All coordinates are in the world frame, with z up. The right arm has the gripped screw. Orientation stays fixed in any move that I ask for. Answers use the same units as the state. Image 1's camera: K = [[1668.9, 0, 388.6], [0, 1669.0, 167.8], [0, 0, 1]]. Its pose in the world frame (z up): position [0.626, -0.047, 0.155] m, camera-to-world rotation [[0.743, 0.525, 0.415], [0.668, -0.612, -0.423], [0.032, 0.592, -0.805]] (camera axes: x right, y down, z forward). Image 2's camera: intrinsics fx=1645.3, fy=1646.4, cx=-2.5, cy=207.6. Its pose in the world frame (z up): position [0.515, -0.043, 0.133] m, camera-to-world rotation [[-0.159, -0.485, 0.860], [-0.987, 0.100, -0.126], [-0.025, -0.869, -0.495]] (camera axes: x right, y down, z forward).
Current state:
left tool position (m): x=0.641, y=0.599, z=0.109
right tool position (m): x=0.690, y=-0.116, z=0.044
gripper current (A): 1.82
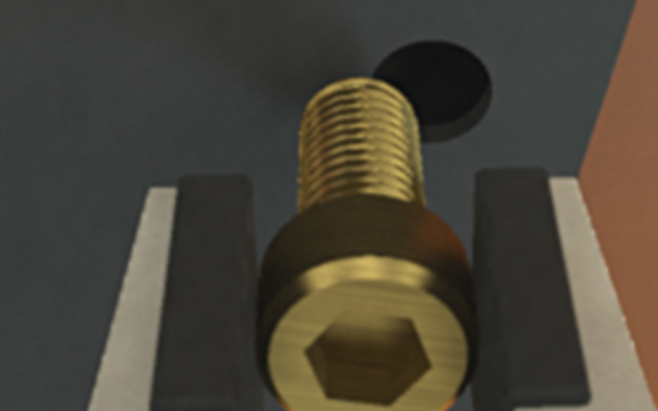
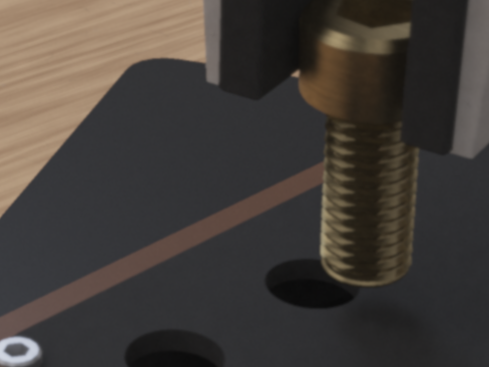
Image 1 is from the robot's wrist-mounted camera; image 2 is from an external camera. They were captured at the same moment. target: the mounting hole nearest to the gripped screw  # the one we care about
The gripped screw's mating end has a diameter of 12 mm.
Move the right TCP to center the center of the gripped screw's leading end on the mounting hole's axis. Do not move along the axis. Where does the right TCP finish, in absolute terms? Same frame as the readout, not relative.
x=0.696, y=-0.111, z=0.044
